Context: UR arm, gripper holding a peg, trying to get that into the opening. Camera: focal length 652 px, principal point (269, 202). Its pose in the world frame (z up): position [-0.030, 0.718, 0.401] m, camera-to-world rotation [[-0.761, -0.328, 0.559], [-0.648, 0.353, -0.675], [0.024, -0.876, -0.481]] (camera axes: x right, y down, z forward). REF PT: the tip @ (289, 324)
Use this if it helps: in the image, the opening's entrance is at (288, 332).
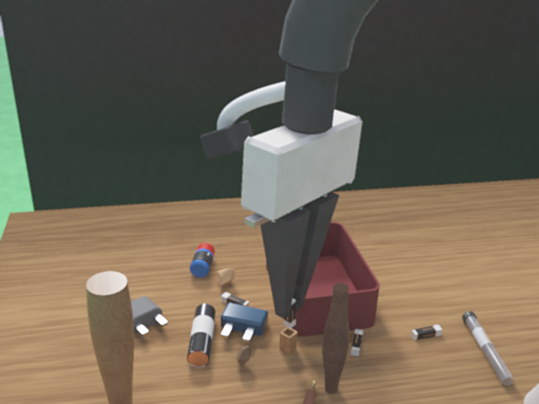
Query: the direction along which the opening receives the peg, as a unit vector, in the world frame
[0.00, 0.00, -1.00]
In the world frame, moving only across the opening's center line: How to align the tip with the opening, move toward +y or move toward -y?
-y
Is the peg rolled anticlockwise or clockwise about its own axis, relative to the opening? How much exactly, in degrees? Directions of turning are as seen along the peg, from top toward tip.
Unclear from this view: probably between 18° clockwise and 27° anticlockwise. I'd look again from closer, or from another side.
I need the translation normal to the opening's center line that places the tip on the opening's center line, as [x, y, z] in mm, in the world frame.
[2.7, -2.5, 0.0]
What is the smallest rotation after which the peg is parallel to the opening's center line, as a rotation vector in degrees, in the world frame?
[3, -1, 0]
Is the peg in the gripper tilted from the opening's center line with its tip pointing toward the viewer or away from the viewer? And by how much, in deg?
Unclear from this view: probably between 4° toward and 34° away. I'd look again from closer, or from another side.
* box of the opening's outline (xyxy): [282, 328, 295, 336]
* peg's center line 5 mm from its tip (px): (289, 320)
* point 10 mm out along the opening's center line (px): (289, 324)
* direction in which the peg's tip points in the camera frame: [0.02, 0.86, 0.51]
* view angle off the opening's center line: 50°
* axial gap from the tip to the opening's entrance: 12.2 mm
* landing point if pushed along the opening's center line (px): (289, 334)
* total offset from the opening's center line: 3.7 mm
